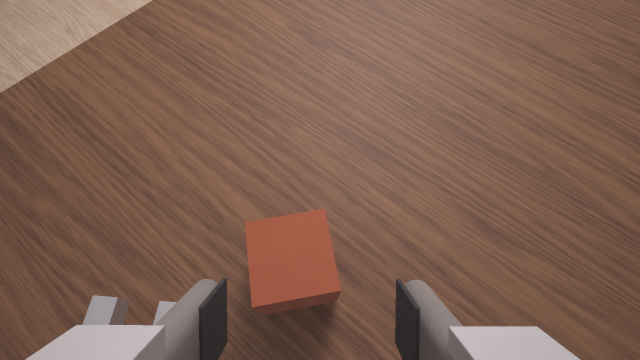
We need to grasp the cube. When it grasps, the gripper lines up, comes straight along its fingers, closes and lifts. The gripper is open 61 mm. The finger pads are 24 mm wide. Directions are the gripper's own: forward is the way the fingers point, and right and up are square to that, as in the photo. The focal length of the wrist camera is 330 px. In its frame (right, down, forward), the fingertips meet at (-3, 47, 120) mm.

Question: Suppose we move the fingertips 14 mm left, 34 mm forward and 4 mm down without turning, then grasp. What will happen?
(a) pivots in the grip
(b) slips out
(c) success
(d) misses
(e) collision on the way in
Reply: d

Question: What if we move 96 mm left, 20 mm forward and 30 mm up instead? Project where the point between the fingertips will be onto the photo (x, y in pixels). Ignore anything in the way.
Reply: (82, 217)

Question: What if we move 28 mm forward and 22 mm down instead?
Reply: (312, 329)

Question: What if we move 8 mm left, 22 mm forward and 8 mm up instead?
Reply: (294, 269)

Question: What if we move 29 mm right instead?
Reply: (391, 310)

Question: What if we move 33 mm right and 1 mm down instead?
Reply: (402, 312)

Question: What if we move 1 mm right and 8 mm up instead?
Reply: (314, 289)
